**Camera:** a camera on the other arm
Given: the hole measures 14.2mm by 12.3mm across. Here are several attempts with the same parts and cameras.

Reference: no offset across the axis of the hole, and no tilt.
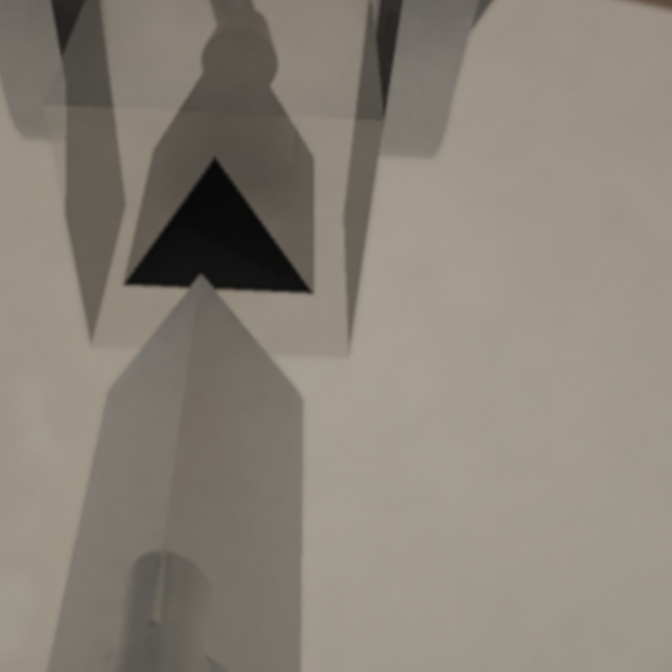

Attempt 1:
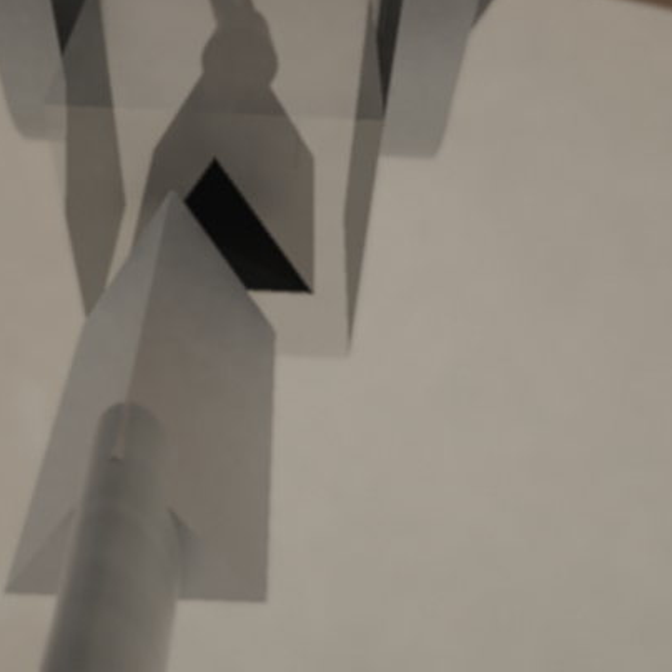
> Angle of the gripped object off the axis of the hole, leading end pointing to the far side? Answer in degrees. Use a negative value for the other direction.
6
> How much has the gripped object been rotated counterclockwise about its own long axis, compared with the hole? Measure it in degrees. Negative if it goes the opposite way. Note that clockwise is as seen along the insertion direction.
0
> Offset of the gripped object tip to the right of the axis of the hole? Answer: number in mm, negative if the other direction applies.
-2.3
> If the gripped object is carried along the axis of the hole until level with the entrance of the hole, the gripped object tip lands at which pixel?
(187, 225)

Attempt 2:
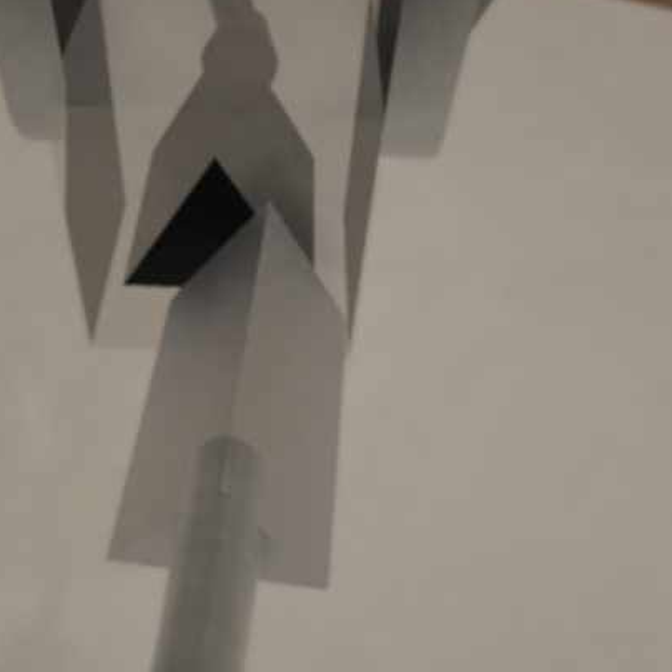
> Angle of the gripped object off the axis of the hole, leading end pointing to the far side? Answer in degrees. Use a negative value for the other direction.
-5
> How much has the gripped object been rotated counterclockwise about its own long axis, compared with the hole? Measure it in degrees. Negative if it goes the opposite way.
-3
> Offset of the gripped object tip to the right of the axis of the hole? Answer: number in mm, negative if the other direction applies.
3.3
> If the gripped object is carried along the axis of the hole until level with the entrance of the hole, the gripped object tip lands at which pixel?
(264, 252)

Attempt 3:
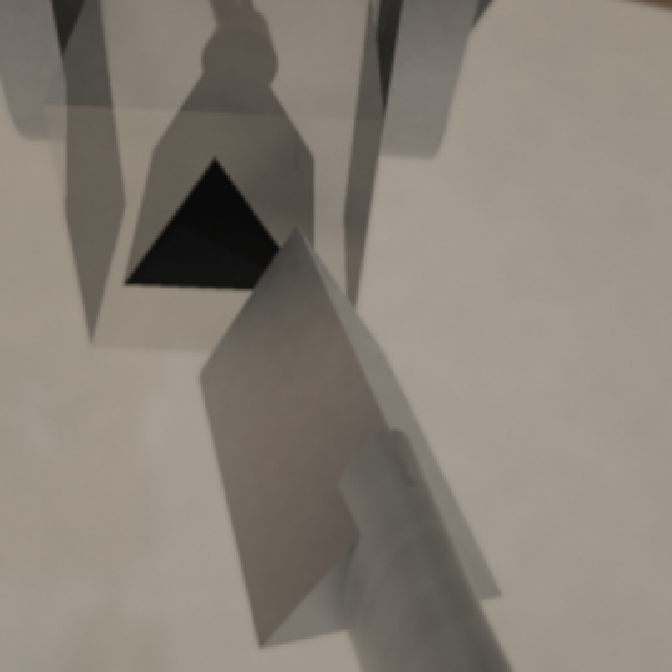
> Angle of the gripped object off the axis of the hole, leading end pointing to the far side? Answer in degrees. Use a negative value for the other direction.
9
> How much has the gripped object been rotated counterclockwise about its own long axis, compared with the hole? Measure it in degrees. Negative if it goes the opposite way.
0
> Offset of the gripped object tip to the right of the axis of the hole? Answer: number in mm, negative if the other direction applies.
5.4
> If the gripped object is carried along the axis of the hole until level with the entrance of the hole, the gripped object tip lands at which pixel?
(293, 252)

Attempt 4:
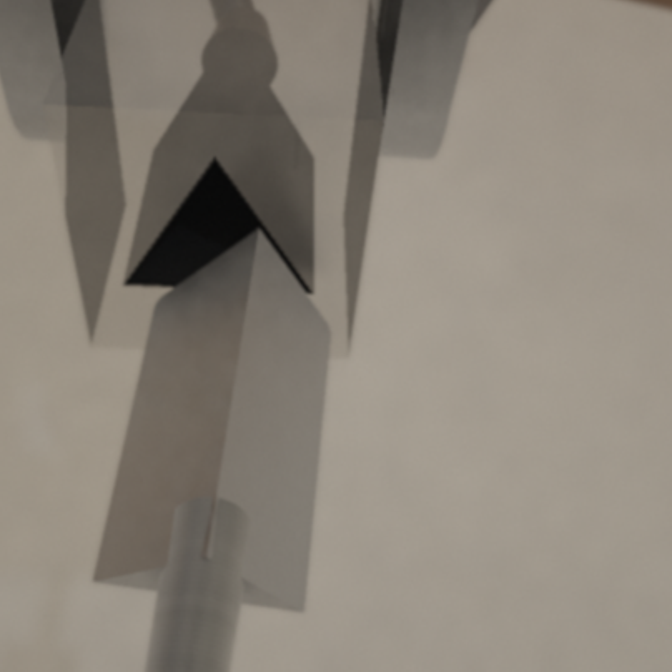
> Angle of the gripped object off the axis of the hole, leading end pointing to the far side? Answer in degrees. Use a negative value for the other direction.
-14
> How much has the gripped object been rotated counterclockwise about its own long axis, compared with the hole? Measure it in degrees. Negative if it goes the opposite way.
-6
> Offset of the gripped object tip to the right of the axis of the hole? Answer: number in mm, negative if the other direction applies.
2.4
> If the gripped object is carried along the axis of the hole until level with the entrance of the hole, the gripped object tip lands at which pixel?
(251, 255)

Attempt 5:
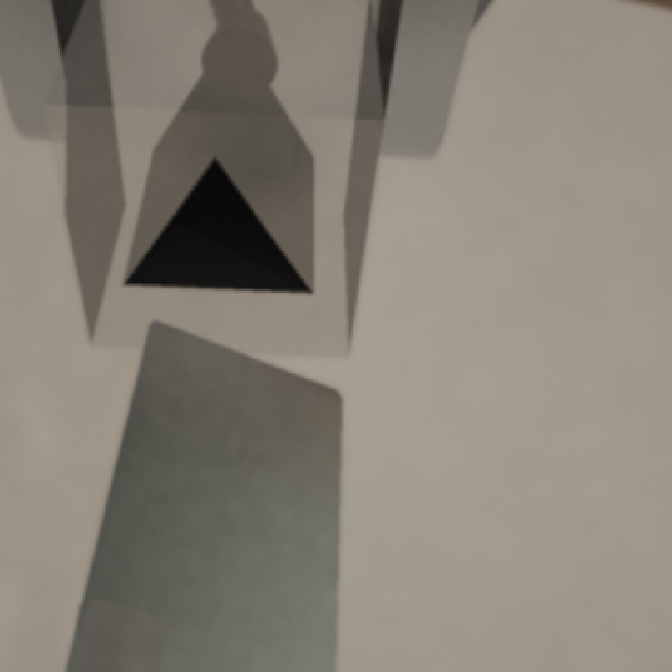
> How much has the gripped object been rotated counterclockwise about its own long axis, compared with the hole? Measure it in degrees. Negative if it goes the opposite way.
34
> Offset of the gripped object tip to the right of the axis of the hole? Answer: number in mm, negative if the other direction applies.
1.5
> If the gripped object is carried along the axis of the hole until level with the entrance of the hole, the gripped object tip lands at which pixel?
(236, 267)

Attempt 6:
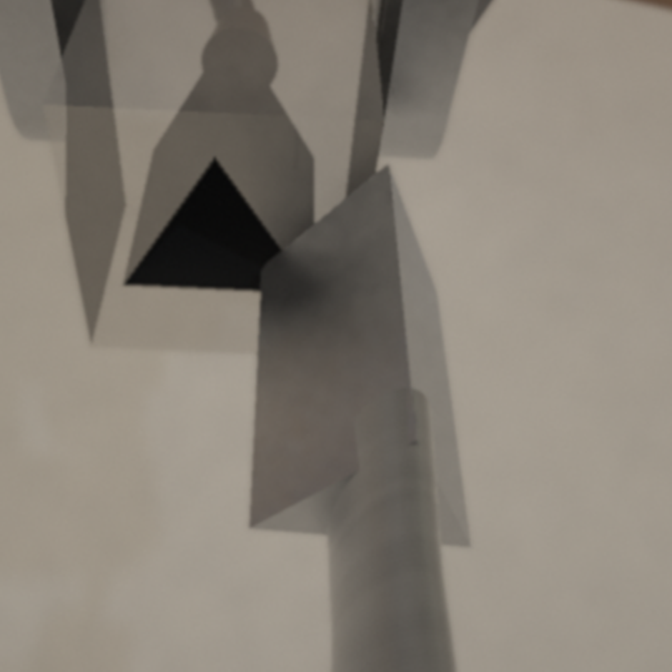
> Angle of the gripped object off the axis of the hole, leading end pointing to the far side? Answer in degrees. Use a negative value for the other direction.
-4
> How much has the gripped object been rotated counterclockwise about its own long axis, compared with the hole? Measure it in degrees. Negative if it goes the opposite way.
-7
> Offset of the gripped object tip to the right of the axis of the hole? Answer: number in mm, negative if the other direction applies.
10.0
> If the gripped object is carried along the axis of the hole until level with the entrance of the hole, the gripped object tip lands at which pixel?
(361, 235)

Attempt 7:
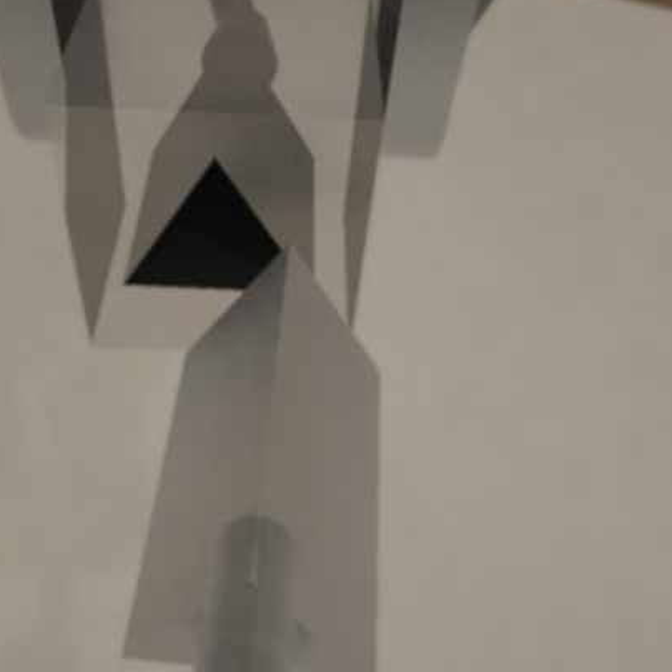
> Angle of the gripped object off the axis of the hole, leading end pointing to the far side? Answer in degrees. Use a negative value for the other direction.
-2
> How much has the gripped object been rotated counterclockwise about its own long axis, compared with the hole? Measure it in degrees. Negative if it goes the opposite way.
0
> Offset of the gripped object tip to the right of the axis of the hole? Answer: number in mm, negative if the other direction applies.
4.8
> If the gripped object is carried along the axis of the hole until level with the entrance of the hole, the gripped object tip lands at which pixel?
(288, 237)
